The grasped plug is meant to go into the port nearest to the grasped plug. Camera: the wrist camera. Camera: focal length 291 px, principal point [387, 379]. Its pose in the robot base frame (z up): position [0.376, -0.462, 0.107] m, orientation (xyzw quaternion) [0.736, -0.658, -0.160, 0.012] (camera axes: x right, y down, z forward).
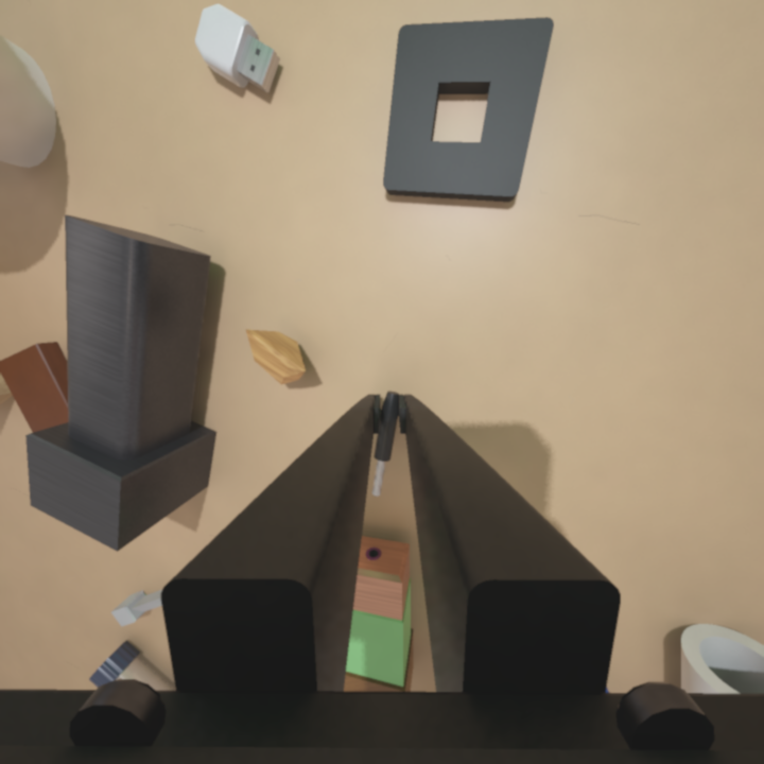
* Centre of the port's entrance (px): [373, 553]
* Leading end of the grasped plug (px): [376, 494]
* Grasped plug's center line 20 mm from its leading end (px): [382, 453]
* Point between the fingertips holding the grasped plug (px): [389, 404]
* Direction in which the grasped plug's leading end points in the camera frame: [-0.16, 0.97, 0.17]
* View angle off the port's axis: 46°
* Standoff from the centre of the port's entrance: 31.2 mm
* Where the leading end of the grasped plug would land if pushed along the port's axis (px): [377, 552]
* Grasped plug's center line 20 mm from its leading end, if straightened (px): [375, 454]
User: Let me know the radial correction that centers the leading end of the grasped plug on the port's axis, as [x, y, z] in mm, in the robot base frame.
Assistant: [-0.2, 1.7, 1.3]
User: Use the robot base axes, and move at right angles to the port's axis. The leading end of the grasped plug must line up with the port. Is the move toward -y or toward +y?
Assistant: +y
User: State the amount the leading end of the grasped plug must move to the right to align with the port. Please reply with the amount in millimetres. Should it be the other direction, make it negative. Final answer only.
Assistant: -2.0
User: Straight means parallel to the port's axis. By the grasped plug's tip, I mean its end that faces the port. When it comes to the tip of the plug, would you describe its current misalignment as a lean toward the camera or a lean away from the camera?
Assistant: Toward
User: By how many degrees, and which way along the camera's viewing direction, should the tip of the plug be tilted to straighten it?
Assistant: 3° away from the camera
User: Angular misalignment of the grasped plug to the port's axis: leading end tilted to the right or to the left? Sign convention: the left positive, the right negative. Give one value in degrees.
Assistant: 10
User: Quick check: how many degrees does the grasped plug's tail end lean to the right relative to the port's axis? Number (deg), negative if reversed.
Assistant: 10
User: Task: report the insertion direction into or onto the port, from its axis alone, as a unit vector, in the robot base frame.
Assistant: [-0.99, -0.10, 0.00]
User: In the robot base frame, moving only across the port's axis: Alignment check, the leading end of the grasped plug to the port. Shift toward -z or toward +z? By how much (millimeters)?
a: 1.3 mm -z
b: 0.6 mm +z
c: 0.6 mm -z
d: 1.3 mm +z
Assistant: d
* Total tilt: 11°
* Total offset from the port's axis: 2.1 mm
